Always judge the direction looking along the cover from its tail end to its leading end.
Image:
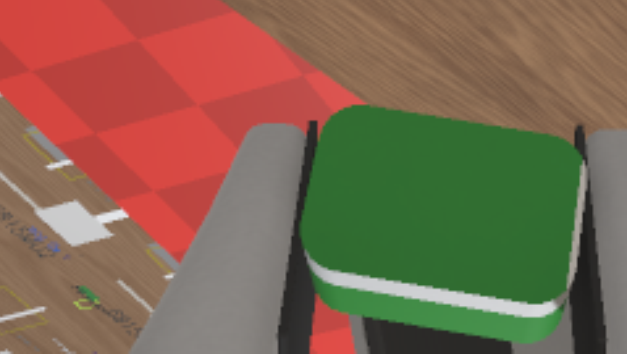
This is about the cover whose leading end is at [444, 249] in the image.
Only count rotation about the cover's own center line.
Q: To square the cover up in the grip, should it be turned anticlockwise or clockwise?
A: anticlockwise
